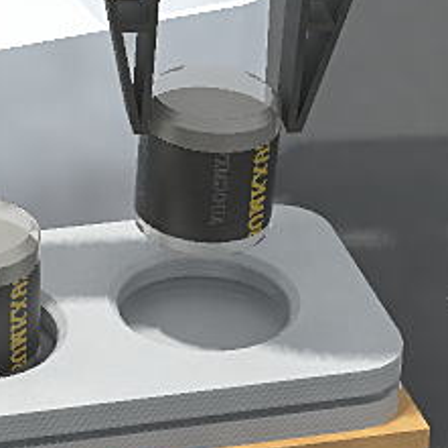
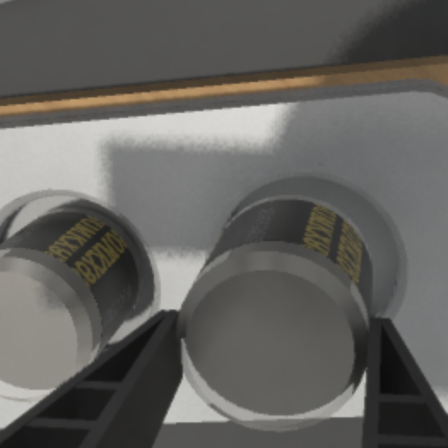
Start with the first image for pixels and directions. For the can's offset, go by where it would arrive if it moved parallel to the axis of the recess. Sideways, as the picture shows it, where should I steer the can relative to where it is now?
Further right
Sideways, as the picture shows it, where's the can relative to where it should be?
Too far left
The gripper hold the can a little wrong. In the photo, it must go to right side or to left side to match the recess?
Right side
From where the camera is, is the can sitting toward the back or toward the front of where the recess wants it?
back
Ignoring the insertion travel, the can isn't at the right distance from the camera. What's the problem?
It's too far from the camera.
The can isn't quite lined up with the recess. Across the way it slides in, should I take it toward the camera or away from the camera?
toward
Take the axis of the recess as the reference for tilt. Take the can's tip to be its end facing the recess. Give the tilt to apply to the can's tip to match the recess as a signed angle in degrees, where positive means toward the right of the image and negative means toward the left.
+2°
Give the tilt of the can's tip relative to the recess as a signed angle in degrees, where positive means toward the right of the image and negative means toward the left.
-2°
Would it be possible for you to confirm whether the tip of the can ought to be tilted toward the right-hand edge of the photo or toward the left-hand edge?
It ought to be tilted toward the right-hand edge.
